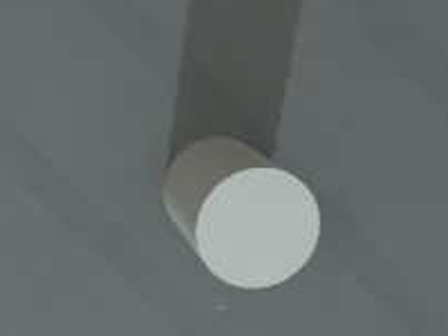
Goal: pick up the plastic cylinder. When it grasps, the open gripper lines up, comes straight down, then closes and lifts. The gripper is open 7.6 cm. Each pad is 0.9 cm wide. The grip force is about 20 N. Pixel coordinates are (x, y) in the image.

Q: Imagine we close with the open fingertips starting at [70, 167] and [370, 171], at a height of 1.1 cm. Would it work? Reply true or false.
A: true
